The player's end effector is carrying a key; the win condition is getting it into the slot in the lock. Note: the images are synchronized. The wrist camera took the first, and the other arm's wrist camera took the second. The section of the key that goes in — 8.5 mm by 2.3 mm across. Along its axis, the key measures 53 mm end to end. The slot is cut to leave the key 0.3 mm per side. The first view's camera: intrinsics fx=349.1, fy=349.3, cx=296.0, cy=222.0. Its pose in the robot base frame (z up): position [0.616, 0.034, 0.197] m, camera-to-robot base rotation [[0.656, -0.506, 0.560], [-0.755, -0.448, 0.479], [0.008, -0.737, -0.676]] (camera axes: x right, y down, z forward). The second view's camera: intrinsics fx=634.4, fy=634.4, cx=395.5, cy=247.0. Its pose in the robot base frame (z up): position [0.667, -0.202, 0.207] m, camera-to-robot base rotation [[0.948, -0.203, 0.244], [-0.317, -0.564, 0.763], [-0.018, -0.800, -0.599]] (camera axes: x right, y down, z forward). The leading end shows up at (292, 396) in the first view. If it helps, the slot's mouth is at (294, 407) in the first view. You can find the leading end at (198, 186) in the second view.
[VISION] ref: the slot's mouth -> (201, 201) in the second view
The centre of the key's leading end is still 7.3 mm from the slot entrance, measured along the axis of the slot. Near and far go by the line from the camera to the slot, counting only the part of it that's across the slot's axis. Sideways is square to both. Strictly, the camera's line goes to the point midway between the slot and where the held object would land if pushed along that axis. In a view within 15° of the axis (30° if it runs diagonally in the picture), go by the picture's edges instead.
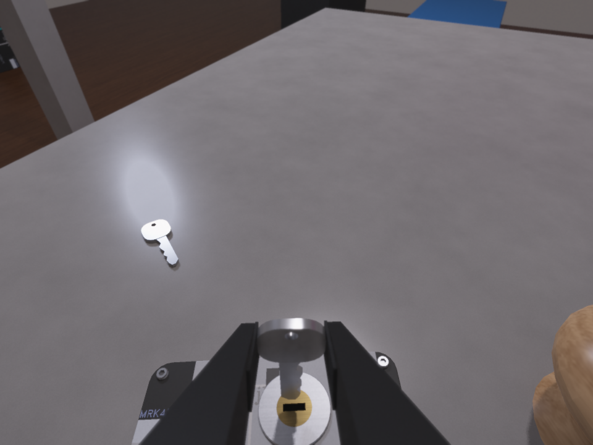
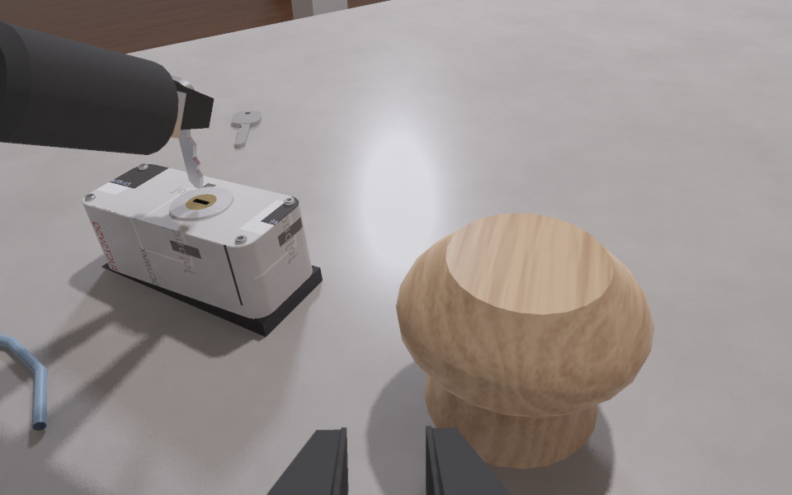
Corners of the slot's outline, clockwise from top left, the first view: (283, 403), (305, 402), (305, 410), (283, 411)
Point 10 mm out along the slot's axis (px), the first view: (292, 397)
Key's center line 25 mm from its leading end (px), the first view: (291, 367)
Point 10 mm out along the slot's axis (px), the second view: (195, 183)
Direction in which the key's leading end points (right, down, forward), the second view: [0.02, 0.80, 0.60]
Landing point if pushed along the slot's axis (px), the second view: (202, 200)
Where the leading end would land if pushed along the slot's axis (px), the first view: (293, 403)
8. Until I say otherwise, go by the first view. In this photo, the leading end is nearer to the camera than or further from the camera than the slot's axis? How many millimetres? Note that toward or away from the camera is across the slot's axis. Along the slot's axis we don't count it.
1.4 mm further
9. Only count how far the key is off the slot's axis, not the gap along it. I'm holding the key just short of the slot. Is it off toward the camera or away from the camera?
It's off away from the camera.
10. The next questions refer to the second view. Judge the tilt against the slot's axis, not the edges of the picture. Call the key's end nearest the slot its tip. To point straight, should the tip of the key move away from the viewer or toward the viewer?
toward
